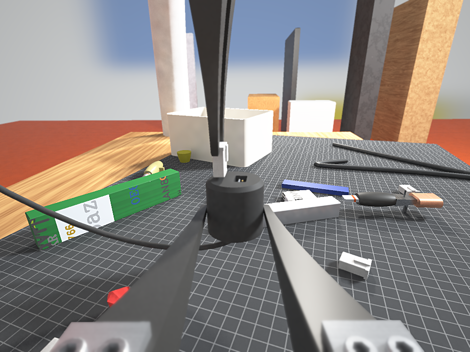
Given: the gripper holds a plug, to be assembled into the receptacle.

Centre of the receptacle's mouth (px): (240, 178)
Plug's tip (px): (220, 174)
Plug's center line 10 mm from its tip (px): (219, 157)
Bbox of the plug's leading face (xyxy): [213, 170, 227, 177]
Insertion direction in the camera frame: [0.01, 0.95, 0.30]
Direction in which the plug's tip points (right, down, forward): [0.02, 0.94, 0.35]
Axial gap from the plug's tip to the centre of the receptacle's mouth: 2.3 mm
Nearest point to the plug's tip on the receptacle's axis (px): (240, 174)
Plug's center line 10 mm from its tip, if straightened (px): (219, 157)
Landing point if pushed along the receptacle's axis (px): (220, 177)

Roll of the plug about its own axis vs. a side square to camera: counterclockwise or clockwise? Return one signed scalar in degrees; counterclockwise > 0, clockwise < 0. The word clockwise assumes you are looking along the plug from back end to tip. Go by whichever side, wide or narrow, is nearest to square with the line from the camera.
-10

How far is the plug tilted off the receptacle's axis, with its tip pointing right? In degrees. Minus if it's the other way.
0
